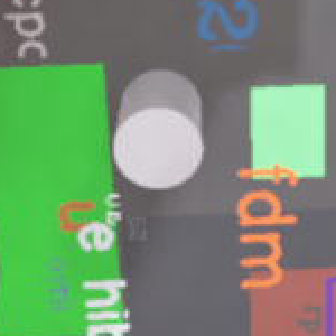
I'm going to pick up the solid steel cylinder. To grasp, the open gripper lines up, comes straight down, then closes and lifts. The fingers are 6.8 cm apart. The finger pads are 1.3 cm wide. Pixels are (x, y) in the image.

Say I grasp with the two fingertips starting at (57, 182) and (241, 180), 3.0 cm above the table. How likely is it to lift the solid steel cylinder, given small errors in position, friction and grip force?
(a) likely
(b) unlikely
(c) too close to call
c
